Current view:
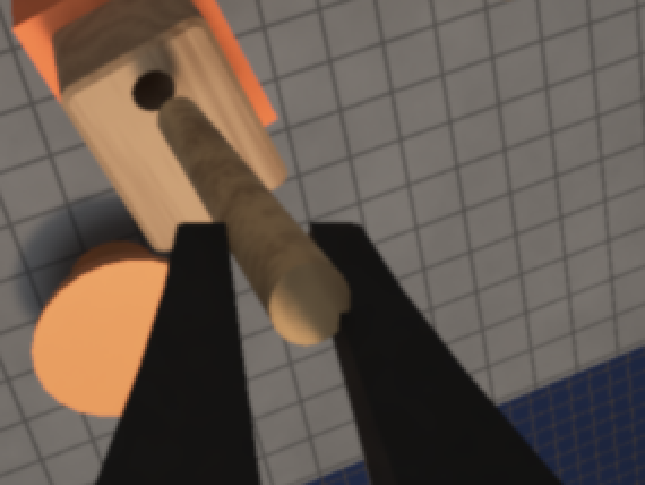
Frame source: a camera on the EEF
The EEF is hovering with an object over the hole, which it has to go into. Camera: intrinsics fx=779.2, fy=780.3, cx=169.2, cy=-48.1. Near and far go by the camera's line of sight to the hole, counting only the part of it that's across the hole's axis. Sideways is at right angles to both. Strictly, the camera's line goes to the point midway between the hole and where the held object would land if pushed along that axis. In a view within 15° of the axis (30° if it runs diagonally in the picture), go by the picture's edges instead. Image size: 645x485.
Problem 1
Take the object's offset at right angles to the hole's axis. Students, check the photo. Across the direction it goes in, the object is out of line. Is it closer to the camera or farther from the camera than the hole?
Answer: Farther
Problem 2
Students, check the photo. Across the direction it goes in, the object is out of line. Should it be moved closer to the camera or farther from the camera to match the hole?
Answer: Closer
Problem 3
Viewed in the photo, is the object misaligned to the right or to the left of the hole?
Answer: Right
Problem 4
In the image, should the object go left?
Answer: Yes
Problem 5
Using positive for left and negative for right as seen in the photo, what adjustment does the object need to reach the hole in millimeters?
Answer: +3 mm
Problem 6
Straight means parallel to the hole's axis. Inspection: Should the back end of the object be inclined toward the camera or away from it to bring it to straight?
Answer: The back end should be inclined 12° away from the camera.
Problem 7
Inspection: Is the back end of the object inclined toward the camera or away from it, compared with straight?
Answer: The back end is inclined 12° toward the camera.
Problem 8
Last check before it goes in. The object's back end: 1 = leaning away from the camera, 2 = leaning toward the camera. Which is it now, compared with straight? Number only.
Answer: 2
